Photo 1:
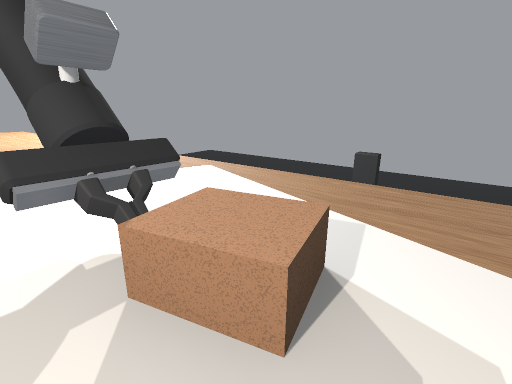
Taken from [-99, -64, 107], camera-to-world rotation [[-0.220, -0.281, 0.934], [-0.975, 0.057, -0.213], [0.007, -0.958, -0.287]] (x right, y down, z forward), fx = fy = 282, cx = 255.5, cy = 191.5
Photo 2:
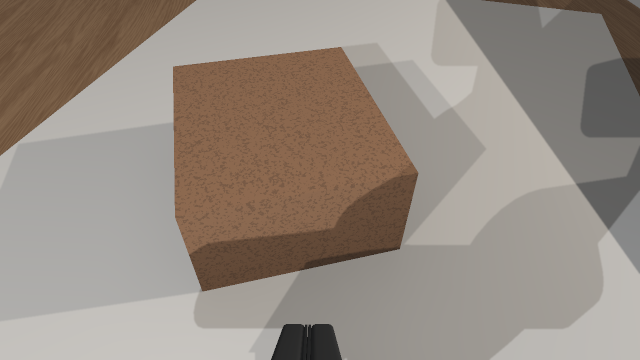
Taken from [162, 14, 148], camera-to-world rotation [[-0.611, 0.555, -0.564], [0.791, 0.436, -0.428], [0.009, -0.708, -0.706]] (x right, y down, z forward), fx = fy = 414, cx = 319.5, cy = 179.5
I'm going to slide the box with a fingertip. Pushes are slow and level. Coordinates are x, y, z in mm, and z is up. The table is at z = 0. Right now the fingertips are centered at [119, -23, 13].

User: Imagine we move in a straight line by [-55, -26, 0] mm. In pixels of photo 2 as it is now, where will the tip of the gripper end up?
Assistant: [340, 214]

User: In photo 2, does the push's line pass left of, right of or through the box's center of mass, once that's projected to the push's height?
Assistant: Right of it

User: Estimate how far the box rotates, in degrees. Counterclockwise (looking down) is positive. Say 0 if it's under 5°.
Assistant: 12

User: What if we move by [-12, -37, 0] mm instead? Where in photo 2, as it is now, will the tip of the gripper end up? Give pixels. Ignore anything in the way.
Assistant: [252, 270]

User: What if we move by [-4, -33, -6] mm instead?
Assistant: [247, 297]

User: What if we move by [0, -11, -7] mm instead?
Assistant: [283, 343]
